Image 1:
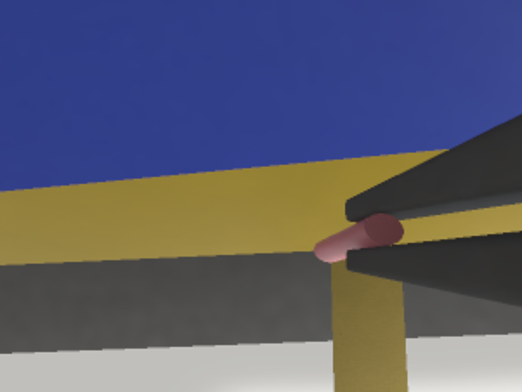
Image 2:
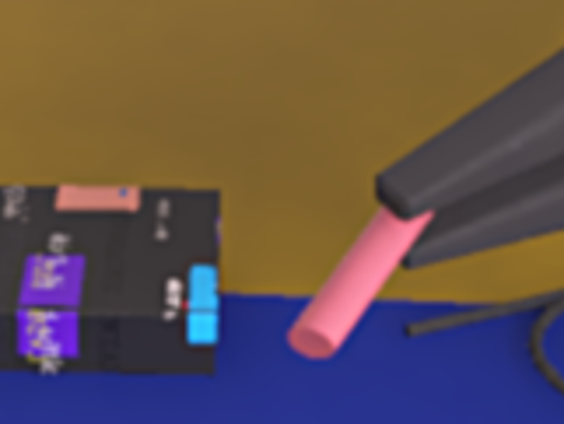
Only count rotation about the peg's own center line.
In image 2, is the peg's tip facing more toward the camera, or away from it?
toward
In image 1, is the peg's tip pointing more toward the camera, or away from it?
away
